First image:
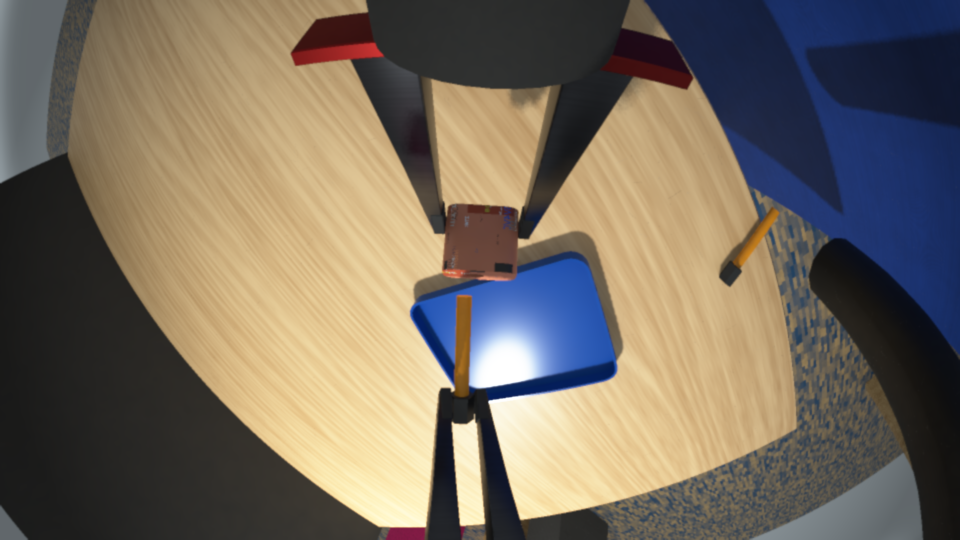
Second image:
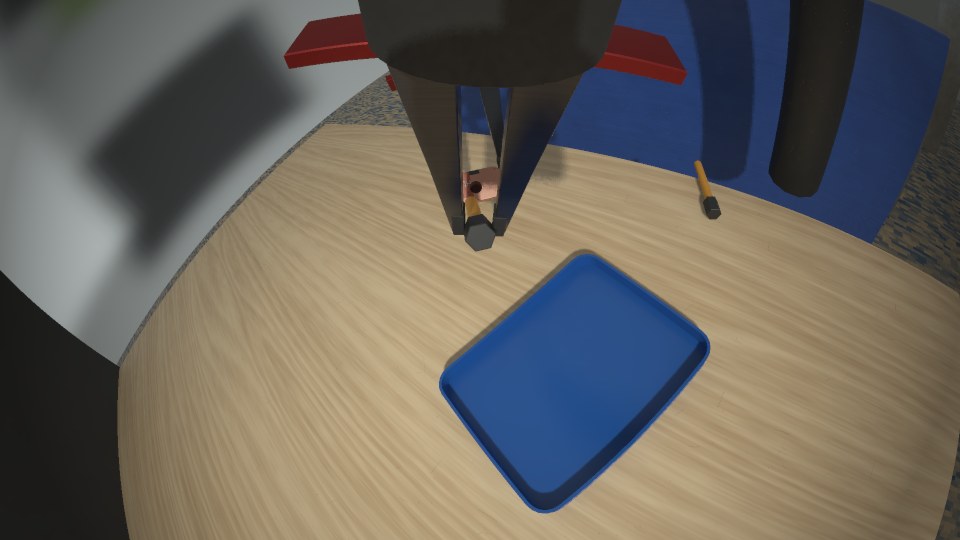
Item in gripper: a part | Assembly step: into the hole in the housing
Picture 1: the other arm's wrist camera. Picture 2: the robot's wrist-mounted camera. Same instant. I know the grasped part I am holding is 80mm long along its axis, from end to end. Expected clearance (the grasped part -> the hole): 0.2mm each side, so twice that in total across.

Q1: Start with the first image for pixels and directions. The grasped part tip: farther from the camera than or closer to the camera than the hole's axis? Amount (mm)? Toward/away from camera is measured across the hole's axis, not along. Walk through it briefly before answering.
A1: Tip at (464, 296), hole at (475, 275)
Gap along the axis ≈ 10.4 mm
Pushed straight in, it lands at (465, 278)
Its miss has a component of 3.6 px farther from the camera
Scale that way ≈ 0.32 px/mm
Offset = 3.6 / 0.32 = 11.2 mm
Answer: Farther, 11.2 mm

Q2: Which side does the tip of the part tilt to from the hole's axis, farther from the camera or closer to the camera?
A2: Closer
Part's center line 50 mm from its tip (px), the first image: (462, 376)
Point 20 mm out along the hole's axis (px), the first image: (473, 311)
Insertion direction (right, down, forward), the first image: [0.06, -0.98, 0.21]
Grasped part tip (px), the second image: (471, 202)
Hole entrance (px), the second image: (475, 187)
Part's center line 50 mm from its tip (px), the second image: (476, 221)
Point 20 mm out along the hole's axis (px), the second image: (475, 184)
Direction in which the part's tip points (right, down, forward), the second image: [-0.08, -0.41, 0.91]
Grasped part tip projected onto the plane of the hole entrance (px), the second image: (471, 202)

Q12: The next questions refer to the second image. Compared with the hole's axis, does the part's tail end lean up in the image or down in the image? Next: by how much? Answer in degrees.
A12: Down, 15°
